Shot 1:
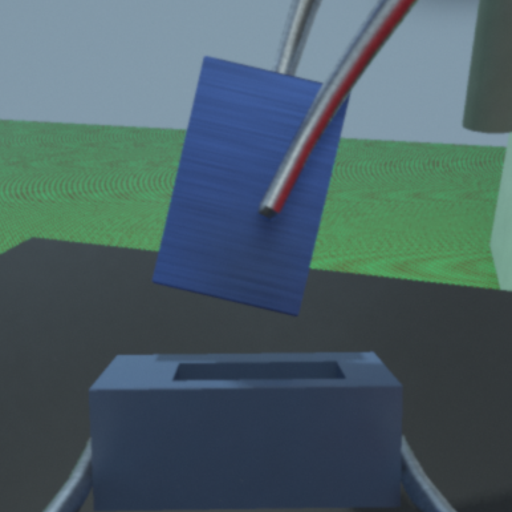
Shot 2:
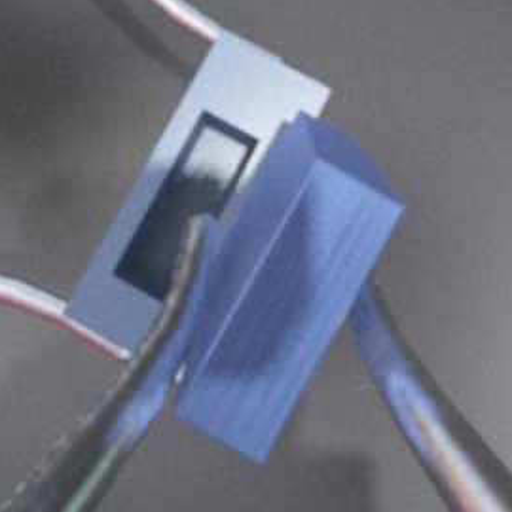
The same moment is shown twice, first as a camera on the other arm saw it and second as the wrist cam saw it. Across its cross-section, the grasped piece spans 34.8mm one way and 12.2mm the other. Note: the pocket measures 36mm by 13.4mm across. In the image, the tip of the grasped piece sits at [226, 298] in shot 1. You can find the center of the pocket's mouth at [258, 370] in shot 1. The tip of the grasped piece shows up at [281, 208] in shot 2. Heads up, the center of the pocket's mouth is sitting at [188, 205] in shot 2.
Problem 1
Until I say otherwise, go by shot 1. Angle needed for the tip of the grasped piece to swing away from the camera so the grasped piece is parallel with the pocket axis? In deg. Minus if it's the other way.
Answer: 6

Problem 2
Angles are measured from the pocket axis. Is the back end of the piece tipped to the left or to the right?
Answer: right

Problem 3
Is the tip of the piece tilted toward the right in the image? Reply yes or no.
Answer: no

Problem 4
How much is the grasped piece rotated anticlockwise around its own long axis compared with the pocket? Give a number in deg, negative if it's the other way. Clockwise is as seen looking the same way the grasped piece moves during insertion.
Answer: -2

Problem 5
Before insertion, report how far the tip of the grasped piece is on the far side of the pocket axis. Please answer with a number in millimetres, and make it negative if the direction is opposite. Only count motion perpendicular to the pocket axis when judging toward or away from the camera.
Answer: 16.2

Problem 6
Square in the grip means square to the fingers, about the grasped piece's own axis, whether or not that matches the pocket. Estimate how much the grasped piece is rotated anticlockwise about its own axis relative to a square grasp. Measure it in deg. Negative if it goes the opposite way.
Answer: -29

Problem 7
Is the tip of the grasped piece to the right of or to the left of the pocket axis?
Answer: Left

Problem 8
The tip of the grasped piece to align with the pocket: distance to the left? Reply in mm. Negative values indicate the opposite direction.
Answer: -7.2
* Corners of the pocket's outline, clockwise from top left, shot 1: [179, 363], [336, 361], [346, 378], [171, 380]
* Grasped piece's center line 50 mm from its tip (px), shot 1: [273, 95]
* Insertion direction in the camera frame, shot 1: [0.01, 0.99, 0.12]
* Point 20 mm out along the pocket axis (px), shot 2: [181, 200]
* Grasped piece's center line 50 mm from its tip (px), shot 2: [289, 300]
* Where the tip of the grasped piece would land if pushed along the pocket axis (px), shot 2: [277, 210]
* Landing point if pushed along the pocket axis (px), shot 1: [226, 352]
